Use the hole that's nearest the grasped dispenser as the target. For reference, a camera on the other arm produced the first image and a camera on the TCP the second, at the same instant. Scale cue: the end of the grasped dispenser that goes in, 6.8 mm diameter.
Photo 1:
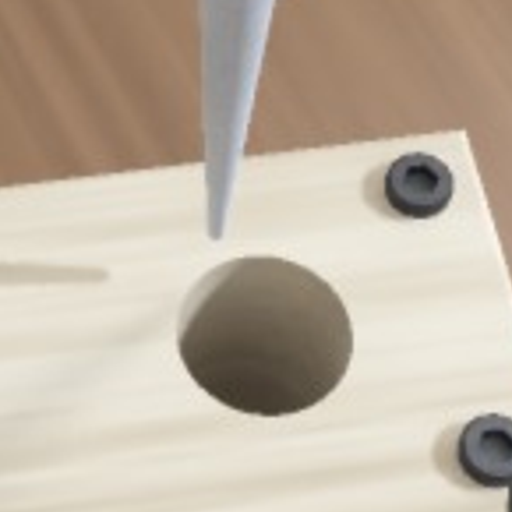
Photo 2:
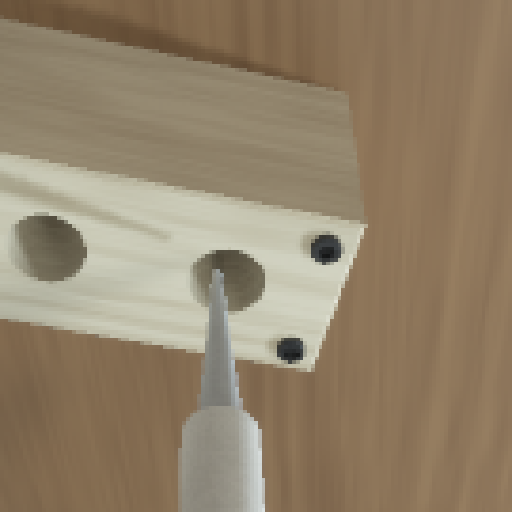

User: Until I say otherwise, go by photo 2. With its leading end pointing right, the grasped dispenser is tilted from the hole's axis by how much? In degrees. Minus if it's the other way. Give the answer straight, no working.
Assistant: -1
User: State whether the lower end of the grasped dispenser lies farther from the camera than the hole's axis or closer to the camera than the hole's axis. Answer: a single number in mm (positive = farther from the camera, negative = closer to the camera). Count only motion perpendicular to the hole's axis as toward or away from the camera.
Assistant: -6.7
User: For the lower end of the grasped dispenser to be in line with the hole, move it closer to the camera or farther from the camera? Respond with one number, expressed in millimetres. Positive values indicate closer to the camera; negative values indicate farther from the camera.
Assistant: -6.7
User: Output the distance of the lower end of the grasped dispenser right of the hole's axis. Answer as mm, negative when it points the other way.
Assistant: -1.8
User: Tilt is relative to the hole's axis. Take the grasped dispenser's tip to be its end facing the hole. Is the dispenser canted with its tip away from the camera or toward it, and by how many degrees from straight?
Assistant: Tip away from the camera, 6°
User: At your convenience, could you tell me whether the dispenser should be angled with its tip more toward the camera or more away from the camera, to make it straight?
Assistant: Toward
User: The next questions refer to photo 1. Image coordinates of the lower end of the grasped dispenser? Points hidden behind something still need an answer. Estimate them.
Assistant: (216, 232)
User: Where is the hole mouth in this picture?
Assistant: (264, 334)
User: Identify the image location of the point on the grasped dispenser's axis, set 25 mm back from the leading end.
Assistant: (234, 24)
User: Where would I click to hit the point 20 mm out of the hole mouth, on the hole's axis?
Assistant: (290, 211)
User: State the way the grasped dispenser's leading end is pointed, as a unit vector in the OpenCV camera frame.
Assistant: [0.04, 0.62, 0.78]
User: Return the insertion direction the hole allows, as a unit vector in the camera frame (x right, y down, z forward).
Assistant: [0.03, 0.53, 0.85]
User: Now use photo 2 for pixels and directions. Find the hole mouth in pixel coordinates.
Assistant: (226, 281)
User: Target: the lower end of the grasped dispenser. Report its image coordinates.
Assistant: (216, 272)
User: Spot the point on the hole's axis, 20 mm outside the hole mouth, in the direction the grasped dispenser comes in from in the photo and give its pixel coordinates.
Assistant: (226, 356)
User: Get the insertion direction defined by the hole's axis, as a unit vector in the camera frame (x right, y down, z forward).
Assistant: [0.00, -0.75, 0.66]
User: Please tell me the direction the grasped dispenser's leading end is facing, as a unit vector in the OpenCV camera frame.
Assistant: [-0.02, -0.67, 0.74]
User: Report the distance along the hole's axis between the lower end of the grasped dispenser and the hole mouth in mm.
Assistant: 6.3 mm
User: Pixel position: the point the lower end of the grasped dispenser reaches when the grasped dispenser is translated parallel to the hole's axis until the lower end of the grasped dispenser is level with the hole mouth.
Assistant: (217, 250)
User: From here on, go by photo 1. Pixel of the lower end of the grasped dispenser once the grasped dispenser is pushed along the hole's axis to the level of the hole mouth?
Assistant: (210, 269)
